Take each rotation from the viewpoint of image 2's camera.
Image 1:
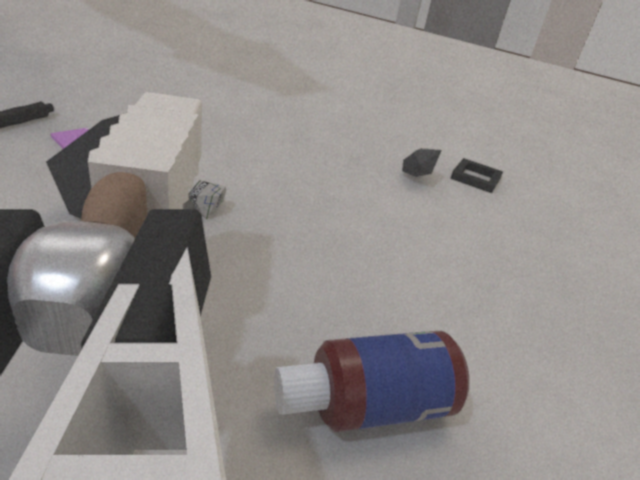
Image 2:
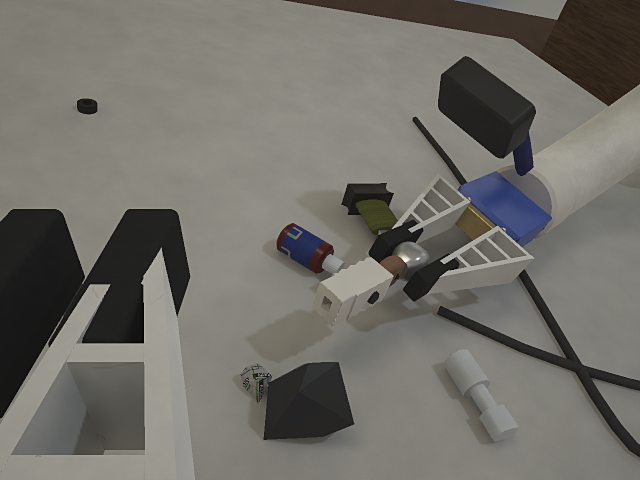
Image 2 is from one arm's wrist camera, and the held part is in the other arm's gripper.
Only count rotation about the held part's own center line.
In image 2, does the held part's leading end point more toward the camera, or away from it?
Toward
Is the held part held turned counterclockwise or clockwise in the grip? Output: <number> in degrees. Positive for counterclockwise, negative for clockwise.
8
